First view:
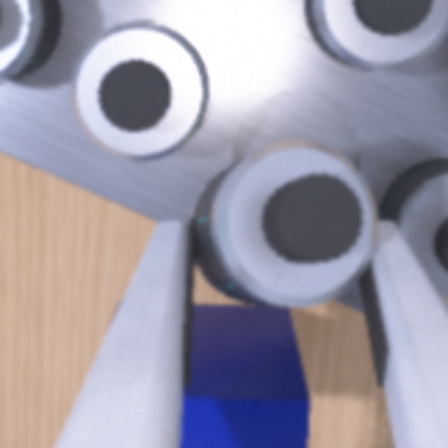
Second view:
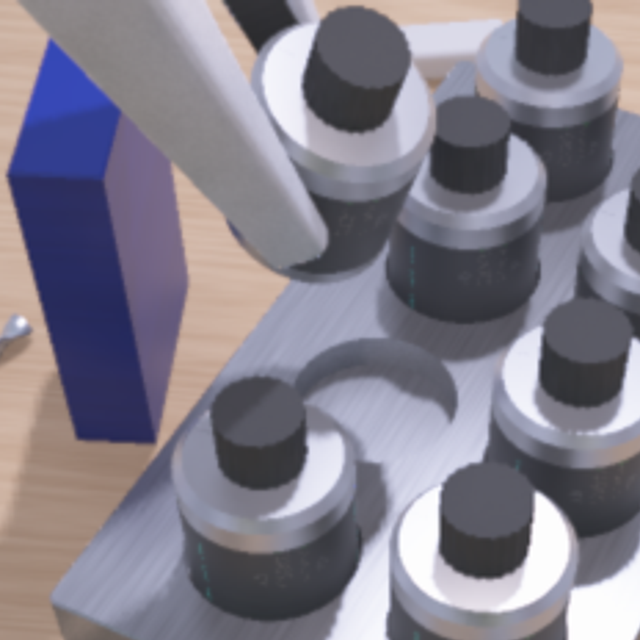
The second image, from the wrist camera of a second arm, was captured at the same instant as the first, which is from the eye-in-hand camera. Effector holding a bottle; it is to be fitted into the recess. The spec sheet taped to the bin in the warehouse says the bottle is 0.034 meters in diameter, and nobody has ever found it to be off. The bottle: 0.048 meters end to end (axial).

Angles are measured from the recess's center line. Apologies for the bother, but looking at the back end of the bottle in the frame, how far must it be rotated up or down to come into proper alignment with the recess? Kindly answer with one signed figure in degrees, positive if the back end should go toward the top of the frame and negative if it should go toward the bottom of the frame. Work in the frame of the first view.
-16°

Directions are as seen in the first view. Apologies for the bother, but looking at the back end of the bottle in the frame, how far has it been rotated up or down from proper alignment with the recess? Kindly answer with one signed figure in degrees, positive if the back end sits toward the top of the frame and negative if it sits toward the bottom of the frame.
+16°

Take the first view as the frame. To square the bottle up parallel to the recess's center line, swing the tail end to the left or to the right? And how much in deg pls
Left, 13°

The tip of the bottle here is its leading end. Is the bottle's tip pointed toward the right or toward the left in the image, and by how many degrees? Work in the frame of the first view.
Toward the left, 13°

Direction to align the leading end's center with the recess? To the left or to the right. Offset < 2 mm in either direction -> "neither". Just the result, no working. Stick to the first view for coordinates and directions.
Right

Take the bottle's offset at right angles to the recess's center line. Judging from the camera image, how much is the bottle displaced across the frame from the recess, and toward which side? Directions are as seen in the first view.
12.5 mm toward the left

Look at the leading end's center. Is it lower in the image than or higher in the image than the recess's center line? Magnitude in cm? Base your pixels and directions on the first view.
Lower, 1.39 cm

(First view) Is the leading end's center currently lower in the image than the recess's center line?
Yes
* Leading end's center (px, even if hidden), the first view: [255, 233]
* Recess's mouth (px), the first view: [296, 155]
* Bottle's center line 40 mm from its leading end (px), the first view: [307, 220]
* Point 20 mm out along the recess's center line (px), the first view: [302, 165]
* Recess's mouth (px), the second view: [374, 397]
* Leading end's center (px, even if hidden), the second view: [304, 214]
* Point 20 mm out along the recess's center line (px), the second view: [373, 329]
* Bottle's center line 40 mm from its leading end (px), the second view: [352, 78]
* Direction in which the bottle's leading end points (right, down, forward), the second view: [-0.28, 0.32, 0.90]
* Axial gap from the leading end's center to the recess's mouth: 3.84 cm
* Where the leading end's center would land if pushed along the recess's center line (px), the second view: [313, 353]
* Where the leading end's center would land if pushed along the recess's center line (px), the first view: [251, 204]

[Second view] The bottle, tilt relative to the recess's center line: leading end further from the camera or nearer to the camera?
Further

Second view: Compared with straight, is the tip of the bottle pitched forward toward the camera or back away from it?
The tip is pitched back away from the camera.
